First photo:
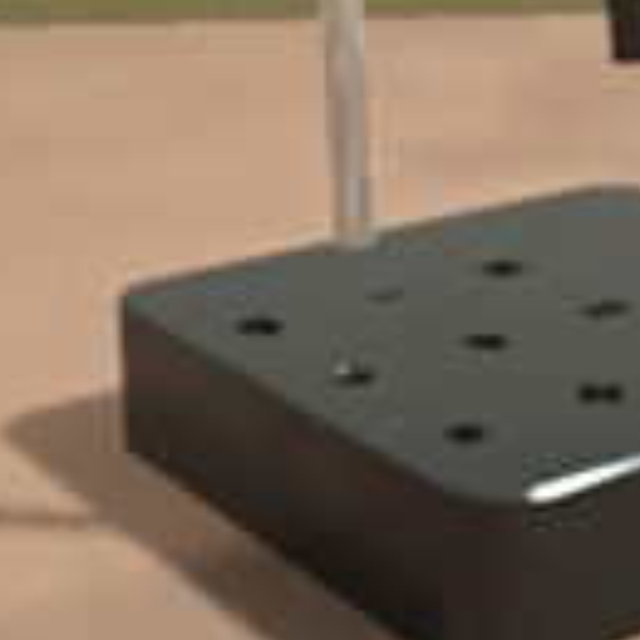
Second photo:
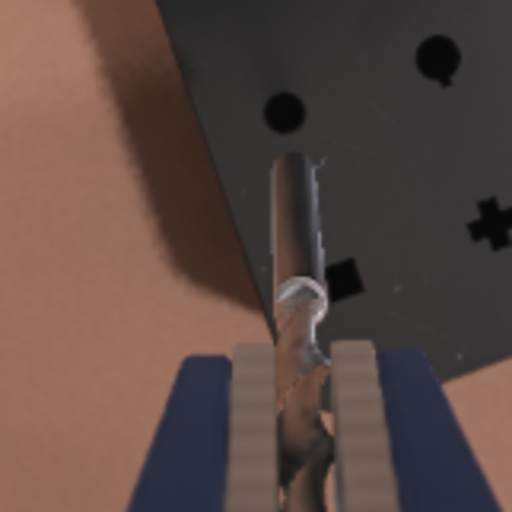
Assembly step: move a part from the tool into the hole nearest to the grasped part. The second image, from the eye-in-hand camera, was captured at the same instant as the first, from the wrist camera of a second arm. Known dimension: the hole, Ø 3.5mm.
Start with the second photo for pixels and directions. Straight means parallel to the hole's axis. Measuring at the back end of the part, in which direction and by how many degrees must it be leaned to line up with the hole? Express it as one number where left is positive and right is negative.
-3°
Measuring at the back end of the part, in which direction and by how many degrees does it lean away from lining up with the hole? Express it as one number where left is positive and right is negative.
+3°
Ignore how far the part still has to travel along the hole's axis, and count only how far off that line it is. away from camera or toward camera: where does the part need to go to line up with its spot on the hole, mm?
toward camera, 1 mm
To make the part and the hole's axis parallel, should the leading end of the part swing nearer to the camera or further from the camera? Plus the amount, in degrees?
0 deg
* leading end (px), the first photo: [355, 246]
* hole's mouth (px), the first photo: [353, 376]
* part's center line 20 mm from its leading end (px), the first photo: [341, 8]
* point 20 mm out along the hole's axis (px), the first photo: [350, 146]
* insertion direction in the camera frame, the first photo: [0.01, 0.97, 0.24]
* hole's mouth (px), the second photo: [284, 113]
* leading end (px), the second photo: [293, 171]
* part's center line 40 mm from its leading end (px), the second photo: [307, 447]
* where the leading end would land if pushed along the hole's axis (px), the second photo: [284, 126]
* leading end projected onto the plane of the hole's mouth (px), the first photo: [357, 380]
